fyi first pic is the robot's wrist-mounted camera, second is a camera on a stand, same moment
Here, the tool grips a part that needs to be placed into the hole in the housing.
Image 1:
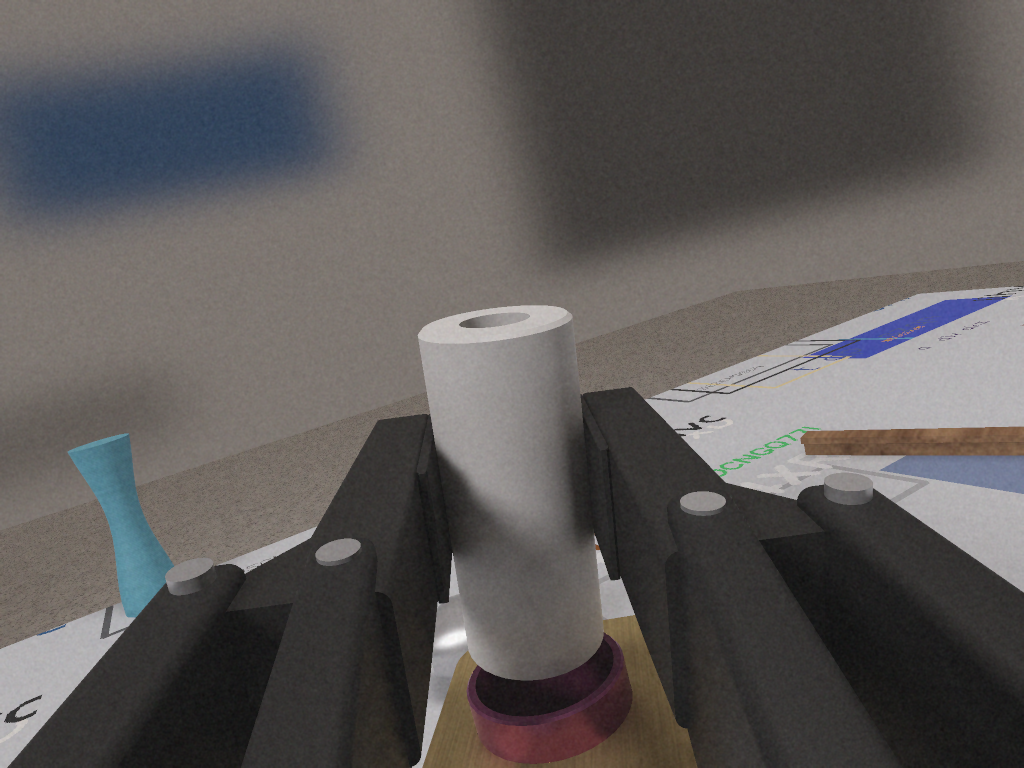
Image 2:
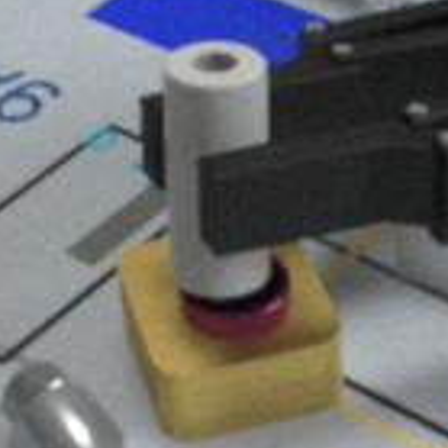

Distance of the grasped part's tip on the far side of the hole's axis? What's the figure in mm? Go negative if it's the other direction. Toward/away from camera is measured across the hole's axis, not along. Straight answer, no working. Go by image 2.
-1.6
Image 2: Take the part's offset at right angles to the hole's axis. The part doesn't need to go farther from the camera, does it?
Yes, it does.
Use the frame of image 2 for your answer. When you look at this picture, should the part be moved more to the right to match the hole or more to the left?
right
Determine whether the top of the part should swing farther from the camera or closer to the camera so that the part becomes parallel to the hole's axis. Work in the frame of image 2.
closer
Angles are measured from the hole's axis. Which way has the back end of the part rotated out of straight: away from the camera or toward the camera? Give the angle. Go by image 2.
Away from the camera, 9°
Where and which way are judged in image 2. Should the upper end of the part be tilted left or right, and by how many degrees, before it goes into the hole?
Left, 3 degrees
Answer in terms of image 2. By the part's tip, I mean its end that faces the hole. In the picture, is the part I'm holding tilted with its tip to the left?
Yes
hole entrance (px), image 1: (543, 668)
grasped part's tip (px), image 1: (535, 633)
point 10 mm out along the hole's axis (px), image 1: (530, 616)
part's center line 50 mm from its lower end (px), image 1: (499, 362)
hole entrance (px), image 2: (234, 279)
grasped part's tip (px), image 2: (219, 270)
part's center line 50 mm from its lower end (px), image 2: (214, 88)
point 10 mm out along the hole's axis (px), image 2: (231, 248)
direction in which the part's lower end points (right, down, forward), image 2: [0.06, 0.91, 0.40]
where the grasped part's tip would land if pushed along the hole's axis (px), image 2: (220, 285)
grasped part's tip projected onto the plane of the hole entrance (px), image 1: (541, 656)
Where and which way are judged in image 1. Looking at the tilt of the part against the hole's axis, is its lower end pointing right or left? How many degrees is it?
left, 6 degrees
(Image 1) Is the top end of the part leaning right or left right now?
Right
